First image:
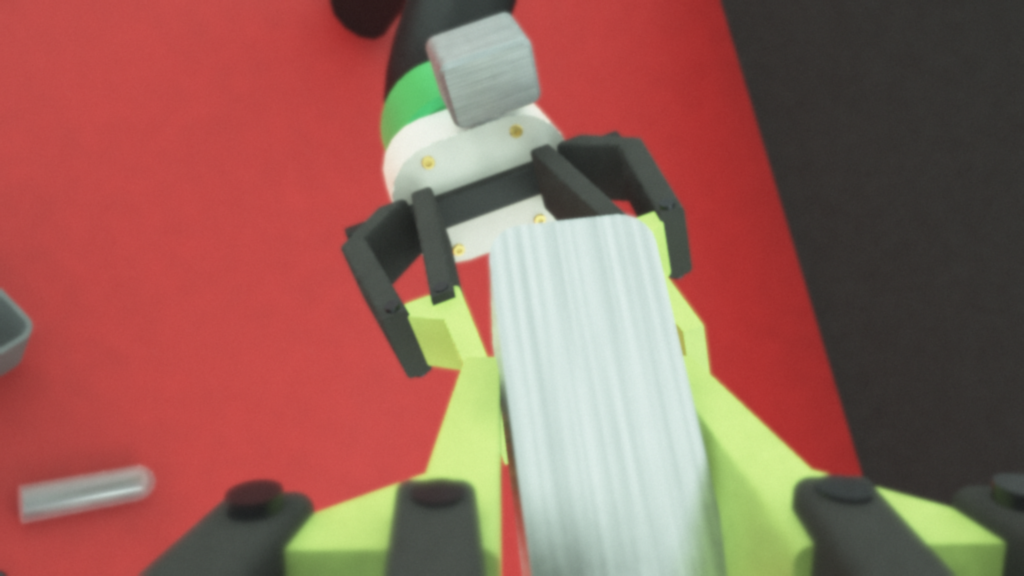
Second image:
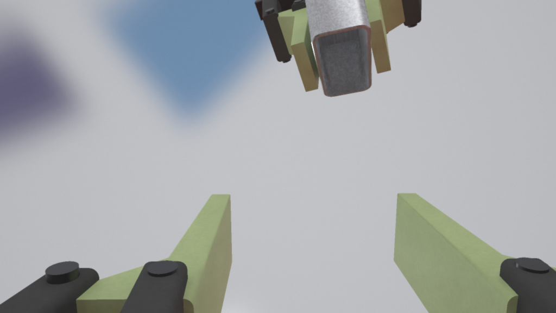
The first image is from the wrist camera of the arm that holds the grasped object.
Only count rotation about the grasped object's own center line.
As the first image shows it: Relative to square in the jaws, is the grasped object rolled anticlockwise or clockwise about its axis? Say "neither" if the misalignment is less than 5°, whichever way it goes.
Anticlockwise

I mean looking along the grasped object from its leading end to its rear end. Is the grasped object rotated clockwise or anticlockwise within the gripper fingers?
Clockwise

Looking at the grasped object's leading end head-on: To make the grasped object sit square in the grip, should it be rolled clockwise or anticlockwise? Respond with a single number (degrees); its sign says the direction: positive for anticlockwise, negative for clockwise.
7

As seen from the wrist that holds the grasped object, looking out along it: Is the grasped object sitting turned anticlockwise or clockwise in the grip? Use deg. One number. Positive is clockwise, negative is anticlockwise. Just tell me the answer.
-7
